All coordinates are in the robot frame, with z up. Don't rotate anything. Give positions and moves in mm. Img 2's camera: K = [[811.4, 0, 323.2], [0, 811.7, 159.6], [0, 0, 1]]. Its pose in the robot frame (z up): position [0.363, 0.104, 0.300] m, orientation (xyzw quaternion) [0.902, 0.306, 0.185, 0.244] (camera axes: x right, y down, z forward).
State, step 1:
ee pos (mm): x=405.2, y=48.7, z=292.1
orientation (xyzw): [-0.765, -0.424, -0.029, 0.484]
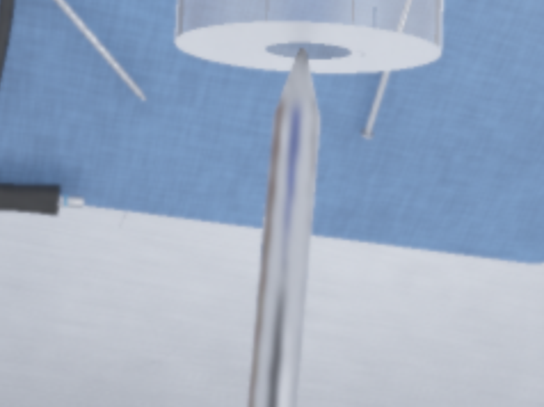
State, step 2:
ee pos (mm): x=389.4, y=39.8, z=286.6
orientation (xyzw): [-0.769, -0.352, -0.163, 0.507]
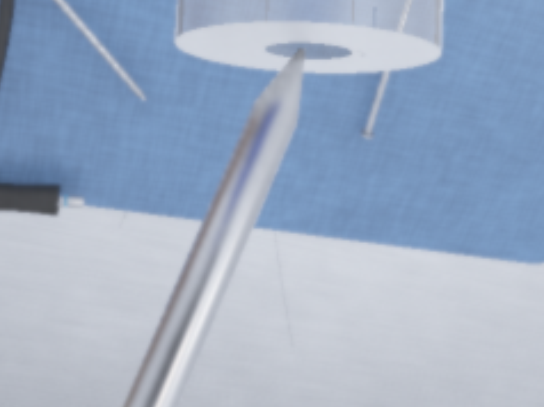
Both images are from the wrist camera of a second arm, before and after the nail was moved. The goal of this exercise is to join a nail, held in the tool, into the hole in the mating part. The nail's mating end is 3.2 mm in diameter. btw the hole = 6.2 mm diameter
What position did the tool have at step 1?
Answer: x=405.2, y=48.7, z=292.1
